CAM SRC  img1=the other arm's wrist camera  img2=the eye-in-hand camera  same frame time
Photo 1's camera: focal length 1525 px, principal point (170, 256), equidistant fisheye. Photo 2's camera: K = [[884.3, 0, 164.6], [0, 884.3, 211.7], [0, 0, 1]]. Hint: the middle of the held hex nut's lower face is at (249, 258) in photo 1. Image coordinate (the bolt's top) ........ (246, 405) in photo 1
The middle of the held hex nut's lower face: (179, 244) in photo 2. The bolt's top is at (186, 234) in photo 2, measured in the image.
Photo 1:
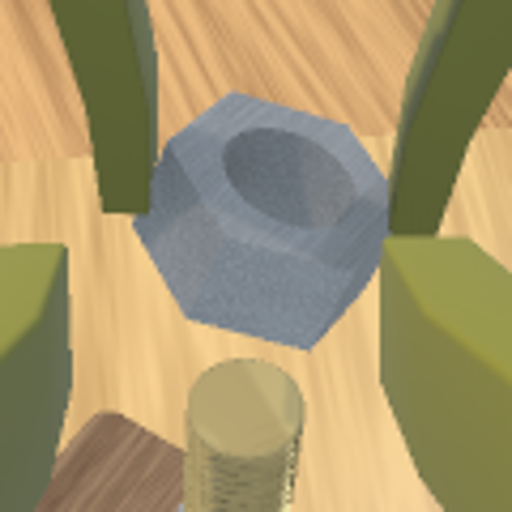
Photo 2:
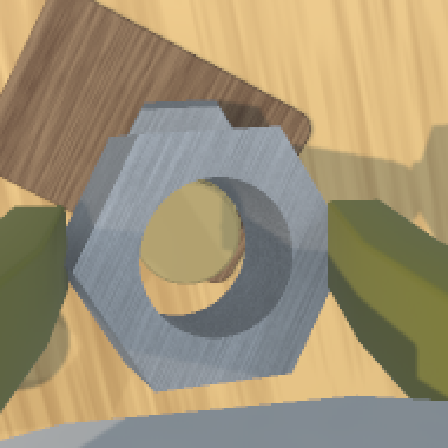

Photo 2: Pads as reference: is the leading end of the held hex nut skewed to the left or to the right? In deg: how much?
left, 16 degrees
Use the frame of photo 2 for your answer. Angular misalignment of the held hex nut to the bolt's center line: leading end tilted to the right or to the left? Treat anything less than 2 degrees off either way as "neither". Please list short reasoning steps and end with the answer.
Leading end at (179, 244)
20 mm back along its center line: (217, 257)
If it were straight, that would be at (180, 279)
The difference has a component of 37.1 px to the right
At about 6.62 px/mm, that's 37.1 / 6.62 = 5.6 mm
Its back end leans asin(5.6 / 20) = 16° that way, so its leading end points to the left
So: left
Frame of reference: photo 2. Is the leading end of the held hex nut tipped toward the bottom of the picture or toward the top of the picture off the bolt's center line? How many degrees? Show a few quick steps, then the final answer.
Leading end at (179, 244)
20 mm back along its center line: (217, 257)
If it were straight, that would be at (180, 279)
The difference has a component of 19.9 px toward the top of the picture
At about 6.36 px/mm, that's 19.9 / 6.36 = 3.1 mm
Its back end leans asin(3.1 / 20) = 9° that way, so its leading end points toward the bottom of the picture
So: down, 9 degrees
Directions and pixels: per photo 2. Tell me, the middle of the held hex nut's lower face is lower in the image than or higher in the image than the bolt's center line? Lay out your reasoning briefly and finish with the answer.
Leading end at (179, 244), bolt at (186, 234)
Gap along the axis ≈ 36.6 mm
Pushed straight on, it lands at (177, 200)
Its miss has a component of 34.0 px toward the top of the picture
Scale that way ≈ 4.54 px/mm
Offset = 34.0 / 4.54 = 7.5 mm
So: higher
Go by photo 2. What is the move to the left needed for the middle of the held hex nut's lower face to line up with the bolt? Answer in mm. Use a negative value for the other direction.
-1.9
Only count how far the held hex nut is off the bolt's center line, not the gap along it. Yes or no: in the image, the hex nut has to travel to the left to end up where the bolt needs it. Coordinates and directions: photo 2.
No
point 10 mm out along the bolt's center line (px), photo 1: (248, 377)
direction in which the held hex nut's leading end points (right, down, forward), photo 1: [-0.31, 0.68, 0.67]
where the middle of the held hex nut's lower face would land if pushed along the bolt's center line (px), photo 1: (240, 372)
